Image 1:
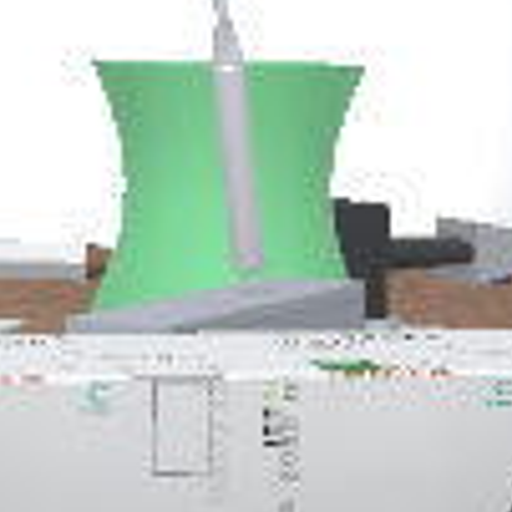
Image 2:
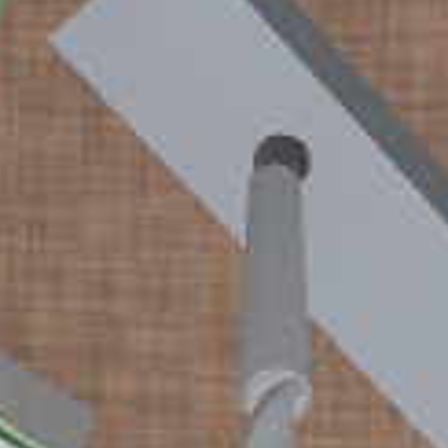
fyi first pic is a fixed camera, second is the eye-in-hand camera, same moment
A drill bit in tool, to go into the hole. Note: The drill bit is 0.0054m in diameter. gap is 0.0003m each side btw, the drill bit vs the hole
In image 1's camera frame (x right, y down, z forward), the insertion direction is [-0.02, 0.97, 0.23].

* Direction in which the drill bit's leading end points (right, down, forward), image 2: [-0.07, -0.39, 0.92]

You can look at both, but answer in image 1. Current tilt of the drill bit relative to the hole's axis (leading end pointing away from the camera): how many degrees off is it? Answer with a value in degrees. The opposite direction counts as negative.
+7.3

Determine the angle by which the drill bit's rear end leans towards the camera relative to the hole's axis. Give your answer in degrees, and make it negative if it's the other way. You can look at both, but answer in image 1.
+7.3
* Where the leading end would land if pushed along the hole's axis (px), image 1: (249, 292)

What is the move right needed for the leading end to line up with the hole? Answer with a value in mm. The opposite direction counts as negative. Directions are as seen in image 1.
+1.5

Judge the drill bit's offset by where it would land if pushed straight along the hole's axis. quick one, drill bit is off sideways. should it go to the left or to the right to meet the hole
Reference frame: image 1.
to the right
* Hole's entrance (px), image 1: (258, 292)
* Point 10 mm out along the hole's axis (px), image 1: (259, 231)
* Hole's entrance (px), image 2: (281, 161)
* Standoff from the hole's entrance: 3.4 mm
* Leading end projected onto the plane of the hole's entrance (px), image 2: (276, 174)
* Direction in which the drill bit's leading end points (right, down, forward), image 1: [0.10, 0.93, 0.36]
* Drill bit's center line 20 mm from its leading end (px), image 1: (237, 152)
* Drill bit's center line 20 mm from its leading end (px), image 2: (275, 295)

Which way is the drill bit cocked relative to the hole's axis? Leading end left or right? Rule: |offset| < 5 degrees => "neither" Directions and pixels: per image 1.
Right
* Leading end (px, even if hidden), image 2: (274, 185)

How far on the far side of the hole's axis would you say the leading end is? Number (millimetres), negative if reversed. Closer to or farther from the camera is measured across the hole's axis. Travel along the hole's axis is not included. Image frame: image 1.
-0.1
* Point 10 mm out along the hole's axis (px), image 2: (275, 193)
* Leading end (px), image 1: (249, 271)

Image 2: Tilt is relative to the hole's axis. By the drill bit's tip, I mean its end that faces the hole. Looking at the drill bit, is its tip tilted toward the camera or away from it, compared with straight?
toward

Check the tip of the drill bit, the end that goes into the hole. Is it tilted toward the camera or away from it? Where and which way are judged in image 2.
Toward the camera
